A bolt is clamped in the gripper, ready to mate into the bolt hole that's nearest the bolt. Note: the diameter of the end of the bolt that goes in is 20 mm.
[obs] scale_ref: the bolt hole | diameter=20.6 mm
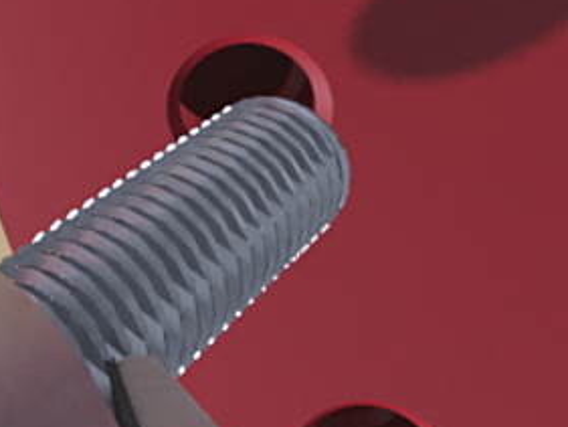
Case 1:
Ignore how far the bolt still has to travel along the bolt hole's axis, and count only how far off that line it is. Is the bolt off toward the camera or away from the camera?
away from the camera
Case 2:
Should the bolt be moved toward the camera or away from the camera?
toward the camera
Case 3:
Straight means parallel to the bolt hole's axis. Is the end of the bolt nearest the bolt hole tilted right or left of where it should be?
right
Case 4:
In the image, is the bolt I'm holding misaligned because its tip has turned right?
Yes
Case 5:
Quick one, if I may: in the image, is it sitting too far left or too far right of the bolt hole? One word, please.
right
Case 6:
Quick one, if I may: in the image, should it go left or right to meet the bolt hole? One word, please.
left
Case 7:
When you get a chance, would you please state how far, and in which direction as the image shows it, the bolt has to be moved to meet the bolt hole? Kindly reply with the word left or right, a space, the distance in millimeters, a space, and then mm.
left 2.2 mm
